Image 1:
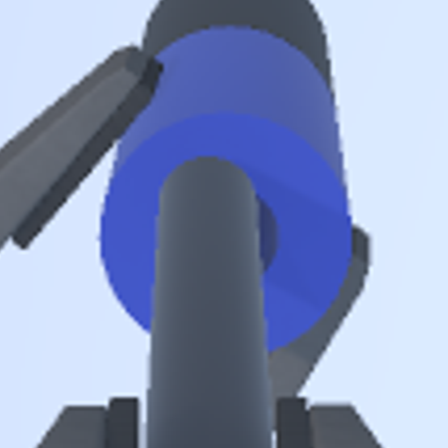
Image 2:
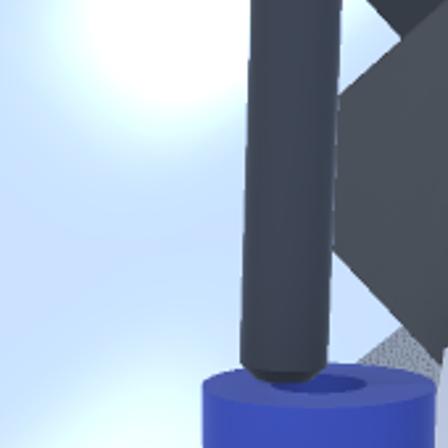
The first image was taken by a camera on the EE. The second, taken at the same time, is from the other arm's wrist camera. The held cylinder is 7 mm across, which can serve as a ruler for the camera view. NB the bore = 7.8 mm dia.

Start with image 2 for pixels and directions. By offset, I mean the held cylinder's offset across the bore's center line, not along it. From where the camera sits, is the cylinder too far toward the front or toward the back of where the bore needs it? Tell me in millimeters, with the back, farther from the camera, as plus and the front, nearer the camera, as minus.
+1 mm
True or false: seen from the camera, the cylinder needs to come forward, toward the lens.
True
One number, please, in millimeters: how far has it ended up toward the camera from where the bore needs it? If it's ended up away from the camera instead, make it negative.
-1 mm
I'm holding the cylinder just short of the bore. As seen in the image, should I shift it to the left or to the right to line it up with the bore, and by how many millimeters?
To the right, 3 mm
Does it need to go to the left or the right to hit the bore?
right
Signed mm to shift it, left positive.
-3 mm
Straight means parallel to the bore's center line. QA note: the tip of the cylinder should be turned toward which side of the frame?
Right
